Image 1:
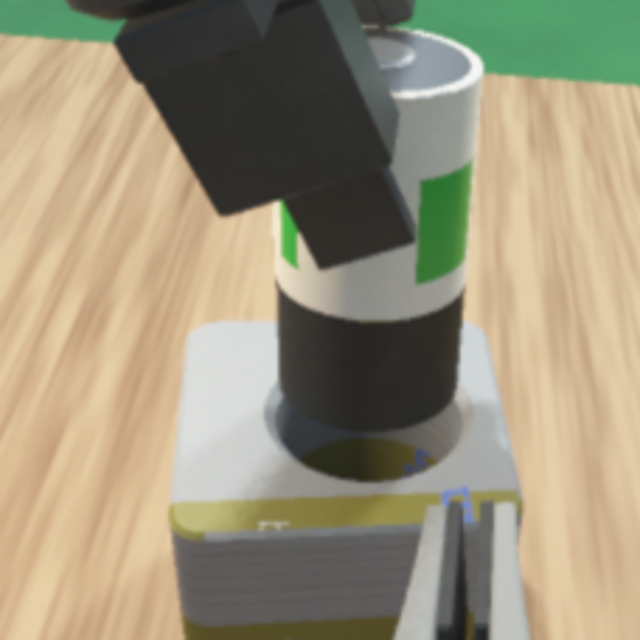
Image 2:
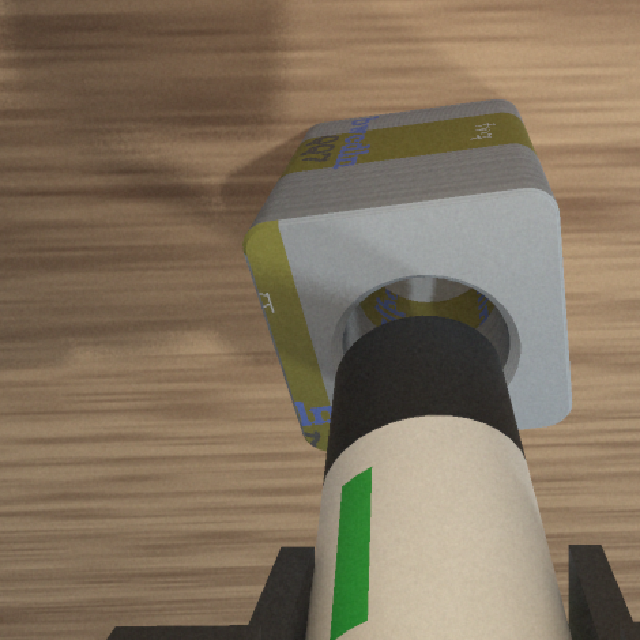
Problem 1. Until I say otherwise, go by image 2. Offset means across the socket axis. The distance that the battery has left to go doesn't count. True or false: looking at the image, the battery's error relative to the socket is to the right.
False
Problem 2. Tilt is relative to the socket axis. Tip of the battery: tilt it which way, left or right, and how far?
5° to the right
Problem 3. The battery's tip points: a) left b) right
a
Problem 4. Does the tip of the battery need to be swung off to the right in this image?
Yes.
